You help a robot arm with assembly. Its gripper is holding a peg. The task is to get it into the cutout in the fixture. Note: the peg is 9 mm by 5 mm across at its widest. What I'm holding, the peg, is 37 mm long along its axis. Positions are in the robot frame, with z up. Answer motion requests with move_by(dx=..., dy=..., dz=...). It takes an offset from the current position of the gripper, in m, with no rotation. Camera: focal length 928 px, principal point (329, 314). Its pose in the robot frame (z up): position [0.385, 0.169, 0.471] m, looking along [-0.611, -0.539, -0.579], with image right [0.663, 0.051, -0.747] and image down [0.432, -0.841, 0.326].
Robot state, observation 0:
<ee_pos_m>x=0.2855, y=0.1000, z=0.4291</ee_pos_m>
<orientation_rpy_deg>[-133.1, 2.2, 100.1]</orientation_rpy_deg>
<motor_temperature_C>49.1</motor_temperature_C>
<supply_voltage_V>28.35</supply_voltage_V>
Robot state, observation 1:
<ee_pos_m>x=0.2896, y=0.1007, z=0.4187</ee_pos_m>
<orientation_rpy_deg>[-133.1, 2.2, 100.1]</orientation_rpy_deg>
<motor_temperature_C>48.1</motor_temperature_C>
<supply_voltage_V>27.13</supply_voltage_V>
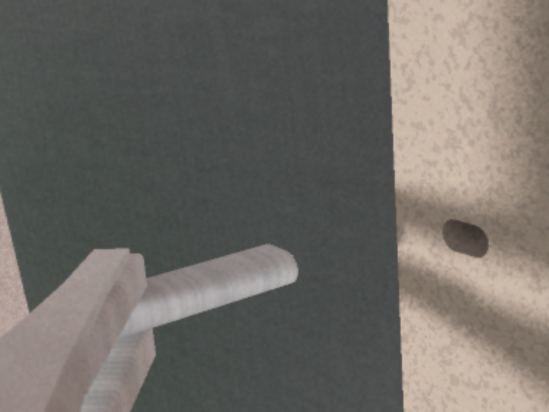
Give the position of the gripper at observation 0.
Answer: x=0.2855, y=0.1000, z=0.4291

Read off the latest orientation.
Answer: [-133.1, 2.2, 100.1]

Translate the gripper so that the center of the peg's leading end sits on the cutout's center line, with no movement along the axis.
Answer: move_by(dx=0.0144, dy=0.0026, dz=0.0000)

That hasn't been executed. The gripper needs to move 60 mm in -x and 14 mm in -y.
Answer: move_by(dx=-0.0600, dy=-0.0140, dz=0.0000)
